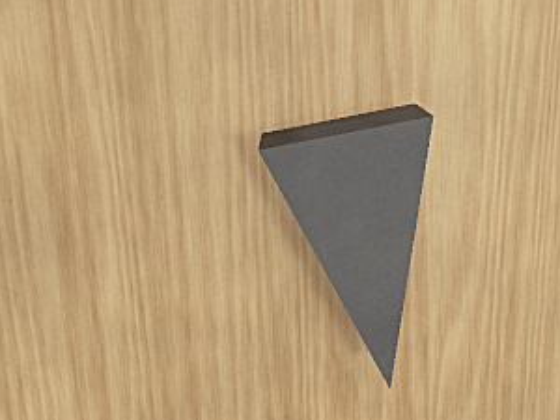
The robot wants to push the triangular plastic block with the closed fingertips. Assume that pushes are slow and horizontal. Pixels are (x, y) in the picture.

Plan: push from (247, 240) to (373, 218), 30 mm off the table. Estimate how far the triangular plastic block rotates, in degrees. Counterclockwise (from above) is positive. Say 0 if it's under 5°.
0

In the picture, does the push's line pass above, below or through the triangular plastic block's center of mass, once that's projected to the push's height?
Through it

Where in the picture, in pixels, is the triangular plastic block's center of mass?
(356, 211)

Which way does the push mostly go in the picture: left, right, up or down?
right
